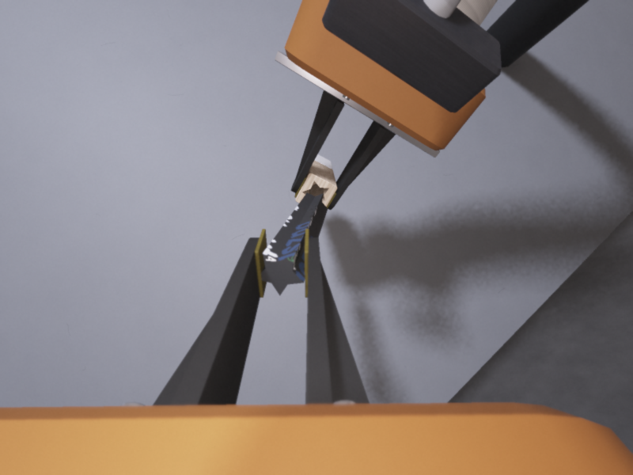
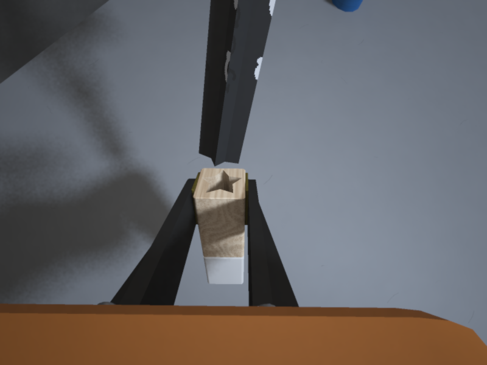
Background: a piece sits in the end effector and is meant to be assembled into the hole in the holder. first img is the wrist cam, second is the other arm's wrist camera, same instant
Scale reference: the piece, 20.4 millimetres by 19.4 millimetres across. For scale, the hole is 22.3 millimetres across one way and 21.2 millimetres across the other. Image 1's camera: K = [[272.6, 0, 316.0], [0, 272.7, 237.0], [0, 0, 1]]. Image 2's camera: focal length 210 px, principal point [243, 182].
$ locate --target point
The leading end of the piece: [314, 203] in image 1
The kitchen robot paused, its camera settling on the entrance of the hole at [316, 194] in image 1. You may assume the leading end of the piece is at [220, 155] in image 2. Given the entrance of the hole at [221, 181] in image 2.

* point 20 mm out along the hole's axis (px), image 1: [316, 203]
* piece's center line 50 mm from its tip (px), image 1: [303, 225]
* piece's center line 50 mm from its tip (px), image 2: [238, 38]
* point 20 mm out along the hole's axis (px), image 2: [219, 148]
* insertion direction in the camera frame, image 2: [-0.01, 0.80, 0.60]
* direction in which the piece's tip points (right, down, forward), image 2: [-0.20, 0.76, 0.62]
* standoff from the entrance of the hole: 14.9 mm
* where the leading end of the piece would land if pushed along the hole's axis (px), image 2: [221, 178]
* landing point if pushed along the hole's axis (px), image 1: [314, 196]
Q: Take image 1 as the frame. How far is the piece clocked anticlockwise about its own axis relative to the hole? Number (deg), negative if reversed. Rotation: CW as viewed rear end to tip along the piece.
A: +27.4
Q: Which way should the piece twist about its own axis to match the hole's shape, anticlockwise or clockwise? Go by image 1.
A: clockwise
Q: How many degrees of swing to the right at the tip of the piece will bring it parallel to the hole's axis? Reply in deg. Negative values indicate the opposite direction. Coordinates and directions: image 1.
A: -8.0
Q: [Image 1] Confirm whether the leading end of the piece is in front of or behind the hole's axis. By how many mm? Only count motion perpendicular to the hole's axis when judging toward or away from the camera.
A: behind, 2.3 mm
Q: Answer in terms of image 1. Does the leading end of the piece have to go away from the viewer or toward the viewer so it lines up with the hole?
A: toward
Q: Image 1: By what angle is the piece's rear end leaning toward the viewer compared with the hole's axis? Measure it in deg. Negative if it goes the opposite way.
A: +7.6
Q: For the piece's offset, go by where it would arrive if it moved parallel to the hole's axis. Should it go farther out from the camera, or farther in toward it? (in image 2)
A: Farther in toward the camera, 2.6 mm.
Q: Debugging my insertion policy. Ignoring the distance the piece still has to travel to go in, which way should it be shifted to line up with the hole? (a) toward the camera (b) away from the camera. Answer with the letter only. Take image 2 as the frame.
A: a
